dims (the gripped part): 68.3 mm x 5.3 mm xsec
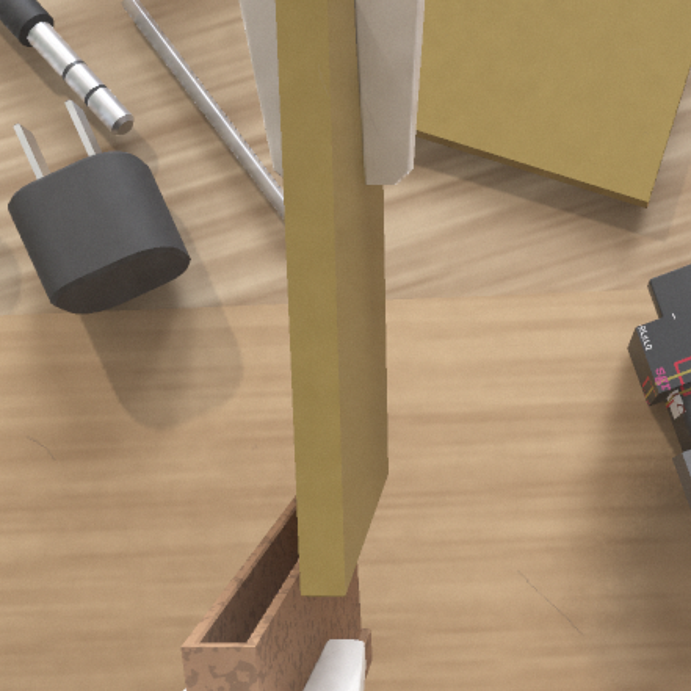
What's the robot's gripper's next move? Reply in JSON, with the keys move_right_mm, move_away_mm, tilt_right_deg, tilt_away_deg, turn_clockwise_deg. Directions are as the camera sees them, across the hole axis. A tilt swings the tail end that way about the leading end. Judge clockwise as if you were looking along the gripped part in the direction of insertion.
{"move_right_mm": -10.4, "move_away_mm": 3.0, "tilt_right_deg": -2, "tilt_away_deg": -3, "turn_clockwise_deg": 3}
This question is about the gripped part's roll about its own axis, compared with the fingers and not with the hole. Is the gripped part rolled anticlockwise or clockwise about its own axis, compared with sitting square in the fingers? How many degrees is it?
anticlockwise, 3.4°
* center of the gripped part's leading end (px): (353, 523)
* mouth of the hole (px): (284, 549)
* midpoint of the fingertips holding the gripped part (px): (345, 184)
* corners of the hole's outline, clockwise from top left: (310, 486), (342, 486), (245, 641), (197, 641)
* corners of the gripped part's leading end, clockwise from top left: (358, 474), (388, 475), (345, 597), (300, 597)
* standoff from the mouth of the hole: 4.3 mm
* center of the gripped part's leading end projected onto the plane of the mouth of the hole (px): (355, 550)
